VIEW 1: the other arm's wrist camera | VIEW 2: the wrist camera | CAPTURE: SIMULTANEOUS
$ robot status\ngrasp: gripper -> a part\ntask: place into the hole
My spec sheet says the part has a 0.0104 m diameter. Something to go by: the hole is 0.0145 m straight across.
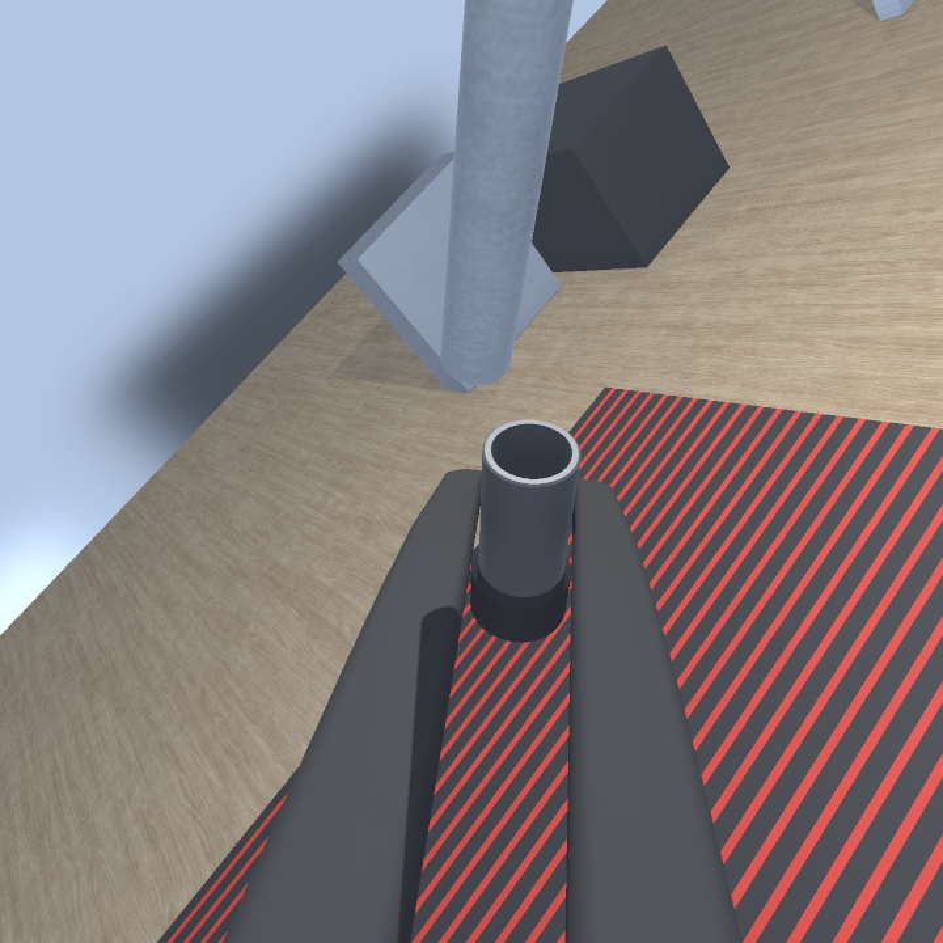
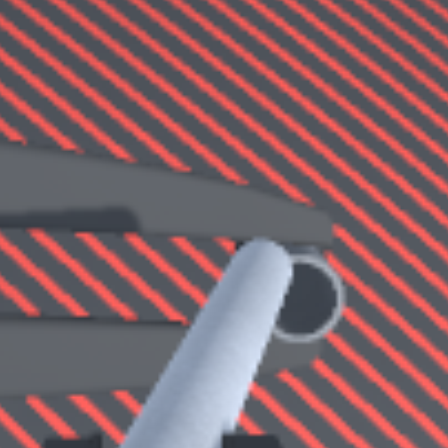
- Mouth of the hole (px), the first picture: (531, 450)
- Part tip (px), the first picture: (475, 357)
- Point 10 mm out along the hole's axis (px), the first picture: (535, 407)
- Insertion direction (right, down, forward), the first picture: [-0.01, 0.72, 0.70]
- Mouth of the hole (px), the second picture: (299, 299)
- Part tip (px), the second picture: (261, 269)
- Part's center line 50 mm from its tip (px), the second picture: (220, 353)
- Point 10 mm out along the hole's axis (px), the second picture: (305, 309)
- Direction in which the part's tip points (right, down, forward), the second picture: [0.26, -0.38, 0.89]
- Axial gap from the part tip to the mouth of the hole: 27.1 mm
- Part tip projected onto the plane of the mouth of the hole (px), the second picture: (249, 246)
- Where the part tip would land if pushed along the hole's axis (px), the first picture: (472, 488)
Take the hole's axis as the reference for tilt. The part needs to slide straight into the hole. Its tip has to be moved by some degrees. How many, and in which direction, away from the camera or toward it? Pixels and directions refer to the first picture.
11 degrees, toward the camera.
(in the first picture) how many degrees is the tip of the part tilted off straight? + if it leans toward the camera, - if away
-11°
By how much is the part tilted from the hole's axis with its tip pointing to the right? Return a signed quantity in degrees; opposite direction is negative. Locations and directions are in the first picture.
-4
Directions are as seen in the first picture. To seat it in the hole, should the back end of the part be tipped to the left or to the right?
left
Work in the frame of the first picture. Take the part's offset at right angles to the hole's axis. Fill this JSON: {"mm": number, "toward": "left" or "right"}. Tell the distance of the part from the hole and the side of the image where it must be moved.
{"mm": 9.8, "toward": "right"}
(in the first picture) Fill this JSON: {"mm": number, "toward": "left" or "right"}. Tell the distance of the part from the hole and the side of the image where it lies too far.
{"mm": 9.8, "toward": "left"}
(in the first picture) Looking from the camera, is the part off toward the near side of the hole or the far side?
Near side
